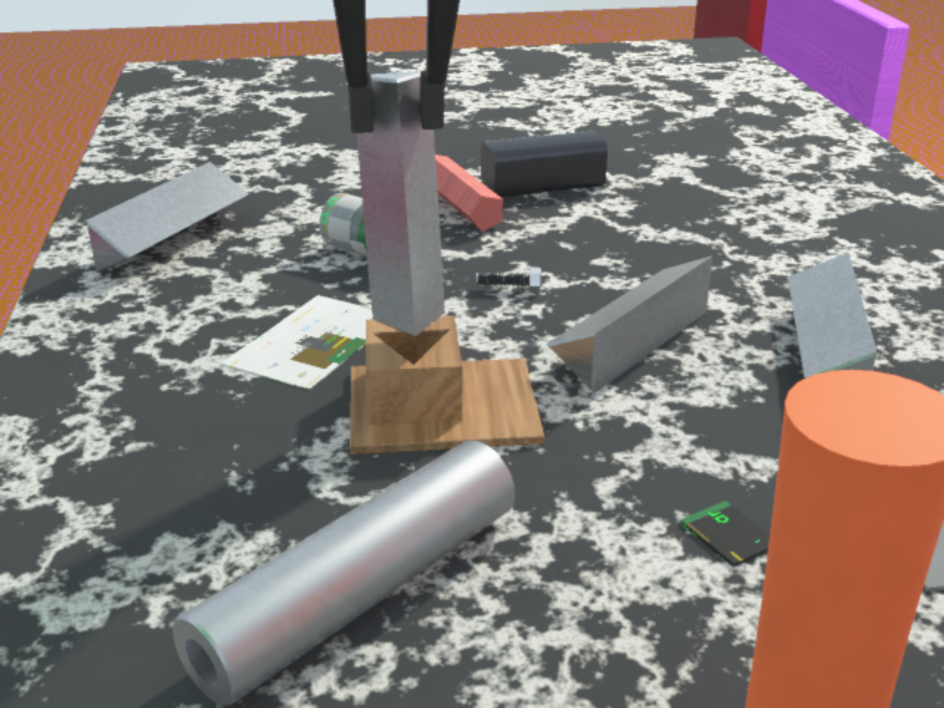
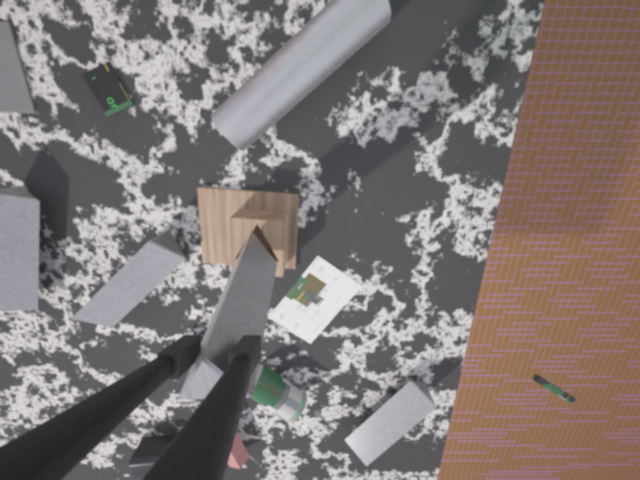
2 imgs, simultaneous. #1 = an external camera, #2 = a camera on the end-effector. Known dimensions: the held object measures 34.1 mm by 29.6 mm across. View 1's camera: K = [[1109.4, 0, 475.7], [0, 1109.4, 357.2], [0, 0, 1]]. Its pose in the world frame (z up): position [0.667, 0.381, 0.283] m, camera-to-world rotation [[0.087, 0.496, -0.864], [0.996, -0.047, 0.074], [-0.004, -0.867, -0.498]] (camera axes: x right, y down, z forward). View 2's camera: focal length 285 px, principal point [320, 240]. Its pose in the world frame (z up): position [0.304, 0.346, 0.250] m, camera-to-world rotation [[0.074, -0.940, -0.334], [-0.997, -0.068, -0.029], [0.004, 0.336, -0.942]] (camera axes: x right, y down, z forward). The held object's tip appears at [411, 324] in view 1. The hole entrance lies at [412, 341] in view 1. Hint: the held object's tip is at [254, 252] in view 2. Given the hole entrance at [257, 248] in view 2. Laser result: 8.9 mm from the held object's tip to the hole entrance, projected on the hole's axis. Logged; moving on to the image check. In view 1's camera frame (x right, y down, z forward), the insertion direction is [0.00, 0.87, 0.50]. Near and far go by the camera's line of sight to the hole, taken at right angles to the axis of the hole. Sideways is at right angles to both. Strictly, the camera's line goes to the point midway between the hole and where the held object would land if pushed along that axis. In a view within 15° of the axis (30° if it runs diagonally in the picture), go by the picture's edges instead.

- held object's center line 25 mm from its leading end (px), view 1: [407, 272]
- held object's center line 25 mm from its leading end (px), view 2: [248, 271]
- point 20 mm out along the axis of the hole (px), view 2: [251, 258]
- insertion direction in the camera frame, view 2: [0.00, -0.34, 0.94]
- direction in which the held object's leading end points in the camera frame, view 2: [-0.02, -0.49, 0.87]
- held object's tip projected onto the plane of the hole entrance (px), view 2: [257, 248]
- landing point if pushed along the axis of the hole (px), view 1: [411, 341]

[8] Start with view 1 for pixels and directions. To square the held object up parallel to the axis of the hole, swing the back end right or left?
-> right

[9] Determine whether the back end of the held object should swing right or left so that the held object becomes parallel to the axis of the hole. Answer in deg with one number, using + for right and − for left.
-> 2

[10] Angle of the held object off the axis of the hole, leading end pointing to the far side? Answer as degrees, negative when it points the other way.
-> -10

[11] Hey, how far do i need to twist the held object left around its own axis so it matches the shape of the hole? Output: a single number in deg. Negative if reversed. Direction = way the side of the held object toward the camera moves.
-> 4

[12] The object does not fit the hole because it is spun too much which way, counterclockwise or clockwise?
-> counterclockwise
